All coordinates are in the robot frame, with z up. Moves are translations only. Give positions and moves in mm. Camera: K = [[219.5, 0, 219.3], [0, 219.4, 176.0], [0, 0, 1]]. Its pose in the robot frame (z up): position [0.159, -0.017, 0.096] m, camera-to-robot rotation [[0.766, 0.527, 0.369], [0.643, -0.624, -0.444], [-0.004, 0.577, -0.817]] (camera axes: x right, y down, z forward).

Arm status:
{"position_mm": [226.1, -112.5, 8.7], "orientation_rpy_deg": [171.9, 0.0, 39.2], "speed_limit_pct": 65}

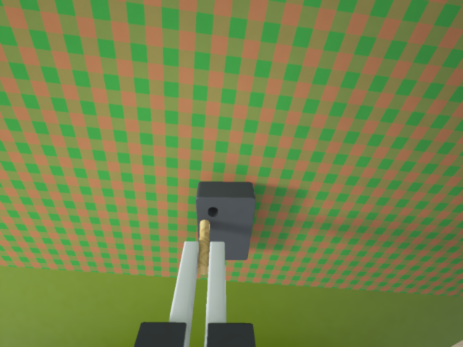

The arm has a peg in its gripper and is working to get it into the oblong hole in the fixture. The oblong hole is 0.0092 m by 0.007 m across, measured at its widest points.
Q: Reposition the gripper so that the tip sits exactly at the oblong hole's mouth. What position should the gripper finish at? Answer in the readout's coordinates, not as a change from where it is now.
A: [223.2, -99.8, 8.4]
